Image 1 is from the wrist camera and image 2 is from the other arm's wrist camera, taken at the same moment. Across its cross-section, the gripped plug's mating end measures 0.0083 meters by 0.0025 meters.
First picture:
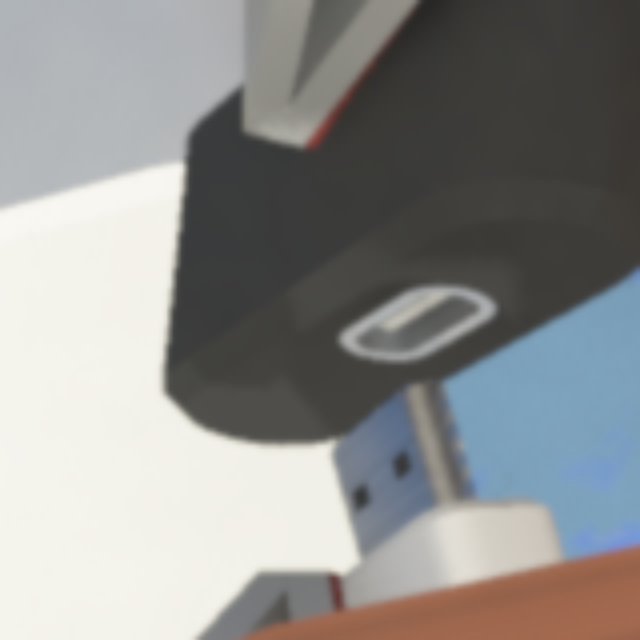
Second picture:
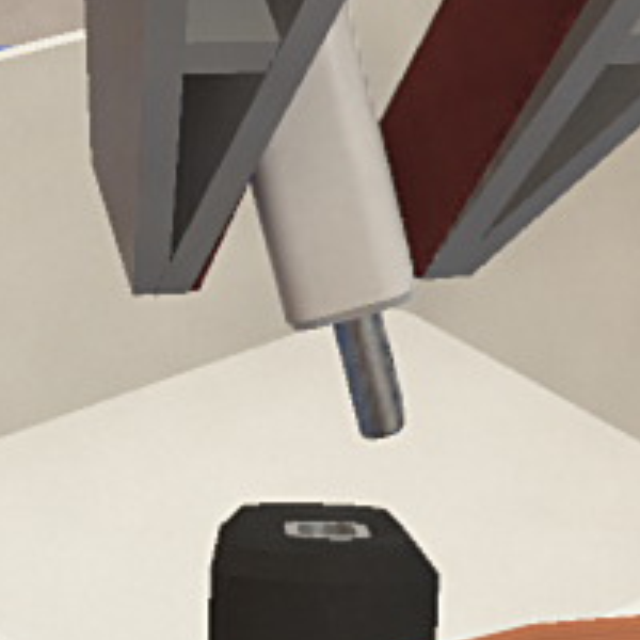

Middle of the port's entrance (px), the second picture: [326, 530]
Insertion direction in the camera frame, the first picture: [0.10, -0.96, 0.28]
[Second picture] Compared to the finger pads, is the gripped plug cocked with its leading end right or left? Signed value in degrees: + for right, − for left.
15
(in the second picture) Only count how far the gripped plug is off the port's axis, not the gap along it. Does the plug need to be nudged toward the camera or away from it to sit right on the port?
Away from it
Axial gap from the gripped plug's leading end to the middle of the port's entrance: 6 mm
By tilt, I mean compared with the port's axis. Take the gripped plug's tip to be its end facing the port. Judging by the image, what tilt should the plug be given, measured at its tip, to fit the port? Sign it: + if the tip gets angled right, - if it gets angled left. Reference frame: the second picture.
-16°
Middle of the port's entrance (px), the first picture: [416, 323]
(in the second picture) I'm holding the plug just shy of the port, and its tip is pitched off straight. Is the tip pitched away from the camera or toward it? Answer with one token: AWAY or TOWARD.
AWAY
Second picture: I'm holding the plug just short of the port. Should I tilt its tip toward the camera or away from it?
Toward the camera.
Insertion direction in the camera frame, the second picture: [-0.02, 0.98, 0.17]
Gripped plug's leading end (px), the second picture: [383, 421]
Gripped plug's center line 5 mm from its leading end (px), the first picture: [412, 513]
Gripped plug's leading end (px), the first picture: [384, 416]
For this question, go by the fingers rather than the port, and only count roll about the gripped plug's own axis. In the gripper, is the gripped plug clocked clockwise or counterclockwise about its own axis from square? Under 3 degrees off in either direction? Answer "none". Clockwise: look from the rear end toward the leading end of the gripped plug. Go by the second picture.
Clockwise
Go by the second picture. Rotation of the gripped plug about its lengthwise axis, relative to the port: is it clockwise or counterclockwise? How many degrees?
Clockwise, 3 degrees
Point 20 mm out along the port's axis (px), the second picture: [340, 170]
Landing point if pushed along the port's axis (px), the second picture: [378, 535]
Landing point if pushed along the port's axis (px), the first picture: [395, 292]
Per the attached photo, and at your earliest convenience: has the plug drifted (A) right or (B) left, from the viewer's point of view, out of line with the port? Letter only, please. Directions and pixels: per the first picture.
B
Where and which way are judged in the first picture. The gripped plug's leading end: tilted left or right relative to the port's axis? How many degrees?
Left, 19 degrees
